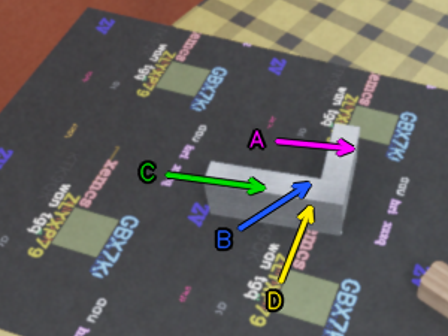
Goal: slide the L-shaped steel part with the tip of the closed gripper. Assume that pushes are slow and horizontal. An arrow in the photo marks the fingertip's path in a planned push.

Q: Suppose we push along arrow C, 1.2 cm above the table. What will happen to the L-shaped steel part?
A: It slides along with almost no turn.
